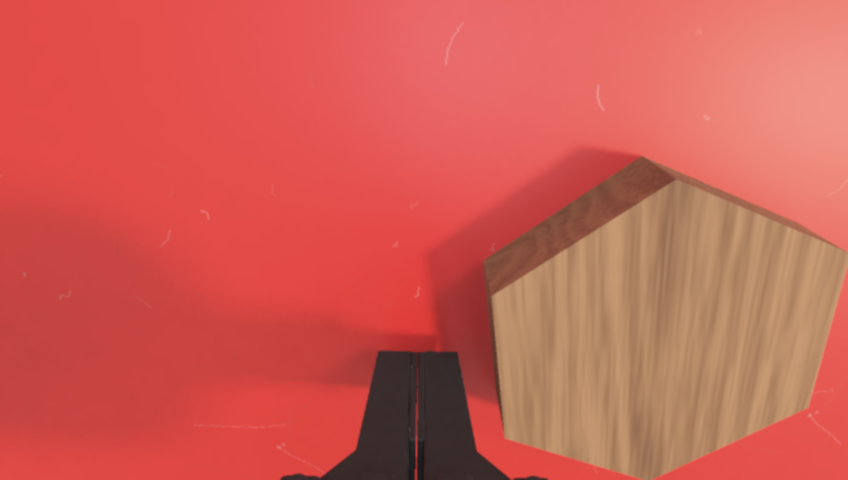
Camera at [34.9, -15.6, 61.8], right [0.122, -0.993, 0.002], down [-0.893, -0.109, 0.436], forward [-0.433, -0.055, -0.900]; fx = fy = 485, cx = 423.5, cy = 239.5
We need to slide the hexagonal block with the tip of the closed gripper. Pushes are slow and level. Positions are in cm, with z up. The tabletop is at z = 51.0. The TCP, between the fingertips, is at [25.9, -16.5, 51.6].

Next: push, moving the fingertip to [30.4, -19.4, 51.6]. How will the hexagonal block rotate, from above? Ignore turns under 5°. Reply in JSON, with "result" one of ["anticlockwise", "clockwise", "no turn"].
{"result": "clockwise"}
